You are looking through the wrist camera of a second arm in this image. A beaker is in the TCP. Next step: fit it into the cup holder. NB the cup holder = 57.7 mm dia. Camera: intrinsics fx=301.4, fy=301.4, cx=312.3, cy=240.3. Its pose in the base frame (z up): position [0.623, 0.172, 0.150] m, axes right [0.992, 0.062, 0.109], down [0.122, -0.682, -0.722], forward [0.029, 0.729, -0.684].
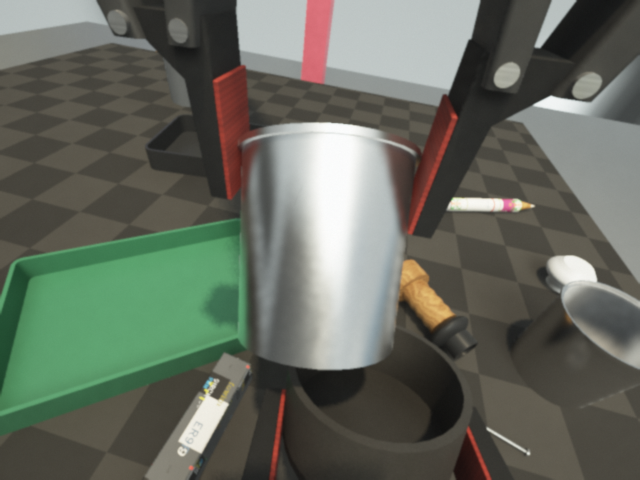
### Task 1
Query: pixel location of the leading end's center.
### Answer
(315,334)

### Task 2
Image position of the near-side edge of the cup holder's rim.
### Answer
(375,439)

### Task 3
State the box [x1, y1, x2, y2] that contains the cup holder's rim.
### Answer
[295, 320, 463, 443]

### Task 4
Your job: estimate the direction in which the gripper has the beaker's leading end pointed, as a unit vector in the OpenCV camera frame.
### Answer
[-0.07, 1.00, 0.03]

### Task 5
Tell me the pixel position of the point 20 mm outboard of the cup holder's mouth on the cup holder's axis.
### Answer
(385,317)

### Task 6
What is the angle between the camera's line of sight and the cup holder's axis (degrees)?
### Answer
52

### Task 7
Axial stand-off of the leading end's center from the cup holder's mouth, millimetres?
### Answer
9.5 mm

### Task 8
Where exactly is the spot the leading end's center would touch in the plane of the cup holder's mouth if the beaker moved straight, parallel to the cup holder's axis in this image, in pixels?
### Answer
(312,356)

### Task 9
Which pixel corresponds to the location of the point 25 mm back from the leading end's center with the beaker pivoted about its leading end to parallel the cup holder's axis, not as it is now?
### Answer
(322,269)

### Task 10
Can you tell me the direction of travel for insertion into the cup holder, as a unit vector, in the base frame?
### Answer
[0.03, -0.42, -0.91]

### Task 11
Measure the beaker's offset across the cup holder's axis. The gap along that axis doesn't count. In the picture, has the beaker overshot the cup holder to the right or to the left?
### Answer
It has overshot to the left.

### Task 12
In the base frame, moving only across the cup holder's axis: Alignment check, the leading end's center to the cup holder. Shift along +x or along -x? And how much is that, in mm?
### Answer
22.8 mm +x

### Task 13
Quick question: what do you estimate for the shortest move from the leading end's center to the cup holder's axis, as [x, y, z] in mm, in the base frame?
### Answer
[22.8, -1.6, 1.5]

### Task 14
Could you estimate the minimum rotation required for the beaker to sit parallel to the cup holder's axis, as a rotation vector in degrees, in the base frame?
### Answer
[16, 1, 0]

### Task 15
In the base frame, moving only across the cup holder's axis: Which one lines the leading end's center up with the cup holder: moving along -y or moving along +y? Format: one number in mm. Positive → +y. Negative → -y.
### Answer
-1.6

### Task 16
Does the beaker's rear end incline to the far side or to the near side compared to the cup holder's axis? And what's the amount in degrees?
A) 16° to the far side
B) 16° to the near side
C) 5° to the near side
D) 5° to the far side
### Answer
A

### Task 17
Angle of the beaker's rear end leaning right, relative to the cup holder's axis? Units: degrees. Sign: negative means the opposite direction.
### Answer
-4
